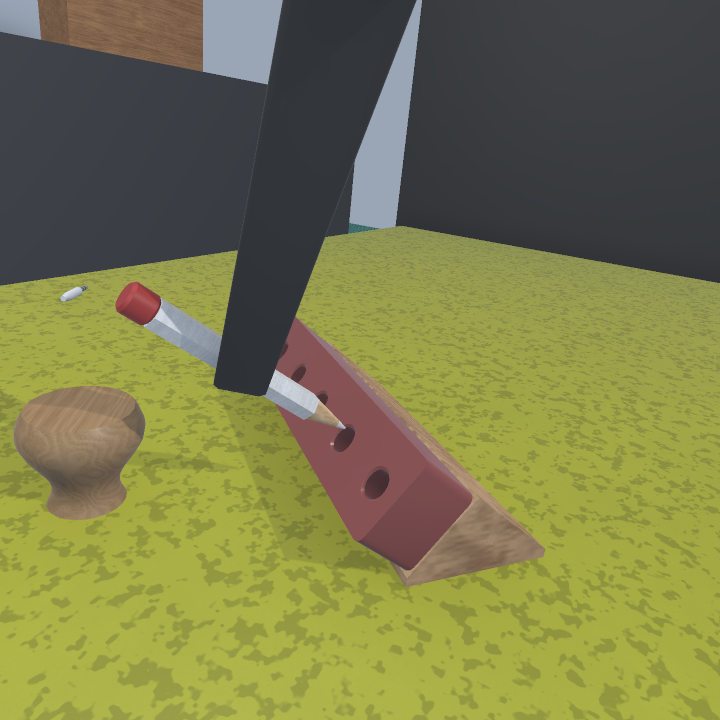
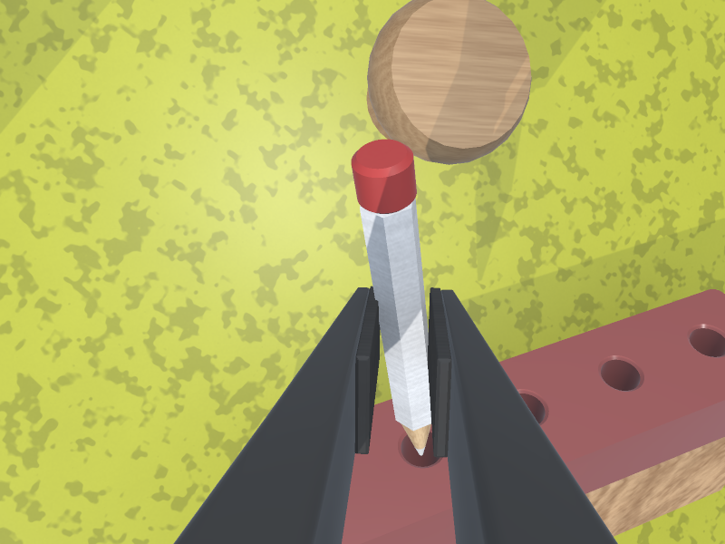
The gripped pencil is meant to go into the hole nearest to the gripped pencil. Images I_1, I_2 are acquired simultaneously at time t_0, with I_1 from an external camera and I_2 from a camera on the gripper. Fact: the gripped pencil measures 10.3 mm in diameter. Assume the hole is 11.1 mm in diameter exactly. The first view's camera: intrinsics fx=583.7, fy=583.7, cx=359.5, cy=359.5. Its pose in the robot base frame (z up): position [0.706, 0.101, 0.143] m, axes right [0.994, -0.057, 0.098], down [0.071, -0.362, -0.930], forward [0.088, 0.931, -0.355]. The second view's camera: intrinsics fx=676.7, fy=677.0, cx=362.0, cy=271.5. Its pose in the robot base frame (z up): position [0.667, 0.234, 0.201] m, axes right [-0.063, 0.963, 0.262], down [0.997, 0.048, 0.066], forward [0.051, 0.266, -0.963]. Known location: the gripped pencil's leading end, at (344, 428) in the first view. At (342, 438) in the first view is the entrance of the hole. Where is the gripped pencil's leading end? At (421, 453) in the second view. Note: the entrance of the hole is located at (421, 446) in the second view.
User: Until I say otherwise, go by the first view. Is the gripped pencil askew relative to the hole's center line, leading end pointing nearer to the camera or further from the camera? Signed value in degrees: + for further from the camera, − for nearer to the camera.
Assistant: 5

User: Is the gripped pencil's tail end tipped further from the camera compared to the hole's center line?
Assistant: No

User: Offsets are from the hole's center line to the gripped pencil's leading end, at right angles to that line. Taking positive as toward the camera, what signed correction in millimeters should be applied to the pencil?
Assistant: -2.8 mm

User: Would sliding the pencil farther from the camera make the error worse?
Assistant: No

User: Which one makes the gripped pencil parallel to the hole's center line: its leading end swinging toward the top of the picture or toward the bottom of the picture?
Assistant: Down
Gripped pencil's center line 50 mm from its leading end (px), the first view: (242, 366)
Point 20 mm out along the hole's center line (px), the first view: (306, 412)
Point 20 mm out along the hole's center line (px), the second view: (424, 403)
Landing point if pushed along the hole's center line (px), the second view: (420, 461)
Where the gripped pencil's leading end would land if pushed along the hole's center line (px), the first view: (351, 433)
